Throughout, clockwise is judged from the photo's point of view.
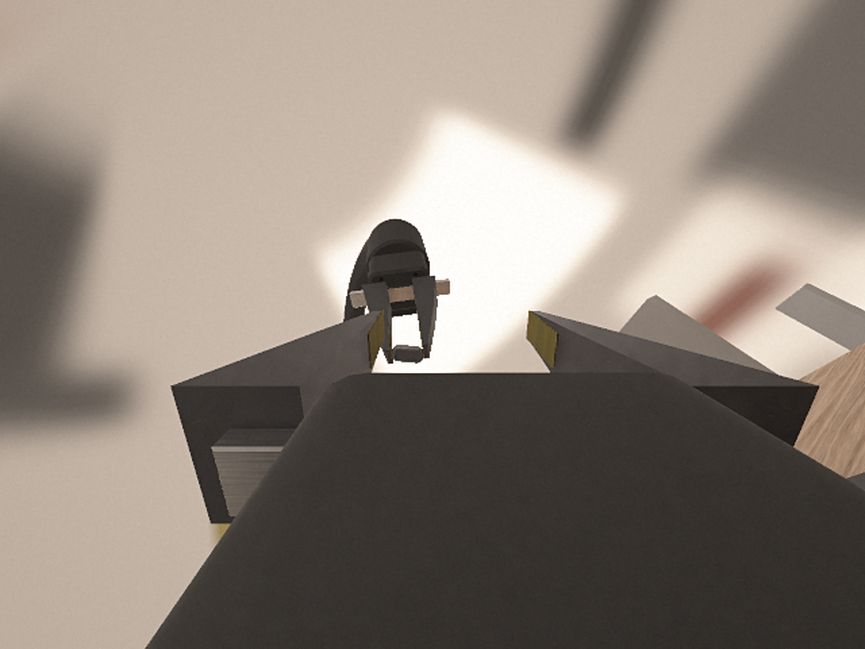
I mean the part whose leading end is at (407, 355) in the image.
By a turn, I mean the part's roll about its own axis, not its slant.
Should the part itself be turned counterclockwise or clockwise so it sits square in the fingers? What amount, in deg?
counterclockwise, 15 degrees
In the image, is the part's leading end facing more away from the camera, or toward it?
toward
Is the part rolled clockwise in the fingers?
yes
